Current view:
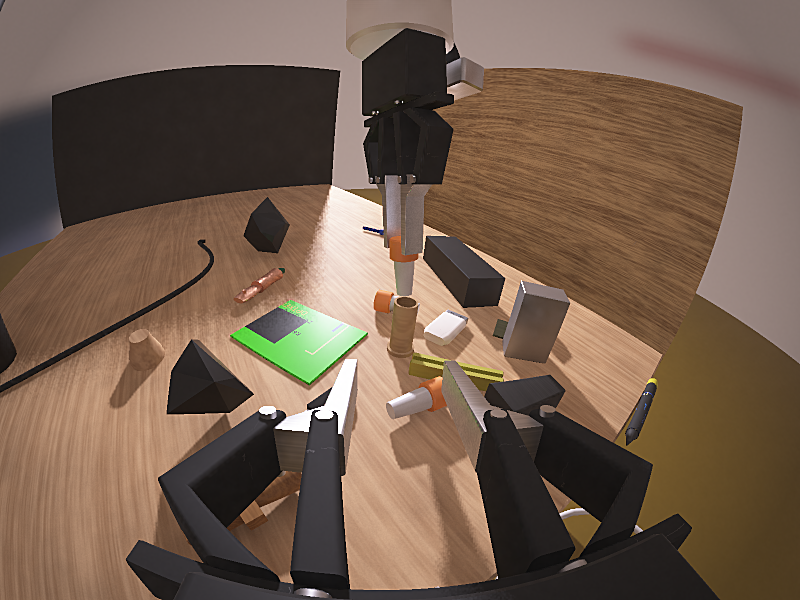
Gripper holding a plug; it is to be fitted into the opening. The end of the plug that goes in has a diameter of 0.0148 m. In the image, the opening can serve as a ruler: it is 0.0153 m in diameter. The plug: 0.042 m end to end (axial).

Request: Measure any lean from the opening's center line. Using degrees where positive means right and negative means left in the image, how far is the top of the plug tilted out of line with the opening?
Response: -7°
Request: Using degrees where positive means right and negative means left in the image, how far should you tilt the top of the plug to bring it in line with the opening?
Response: 7°
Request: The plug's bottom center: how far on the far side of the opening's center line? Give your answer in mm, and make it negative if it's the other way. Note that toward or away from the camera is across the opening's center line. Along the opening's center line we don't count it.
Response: 1
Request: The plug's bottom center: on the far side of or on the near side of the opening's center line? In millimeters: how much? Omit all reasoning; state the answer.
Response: far side, 1 mm
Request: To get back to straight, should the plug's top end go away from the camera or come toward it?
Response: Toward
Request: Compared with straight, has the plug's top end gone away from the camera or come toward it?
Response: Away
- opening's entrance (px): [406, 302]
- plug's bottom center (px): [404, 293]
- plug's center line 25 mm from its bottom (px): [404, 260]
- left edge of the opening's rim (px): [396, 300]
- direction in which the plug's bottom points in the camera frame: [0.01, 0.93, 0.37]
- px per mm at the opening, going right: 1.3
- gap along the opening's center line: 6 mm
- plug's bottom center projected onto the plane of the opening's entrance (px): [403, 300]
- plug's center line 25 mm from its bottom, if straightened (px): [408, 262]
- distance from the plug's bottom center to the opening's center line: 3 mm
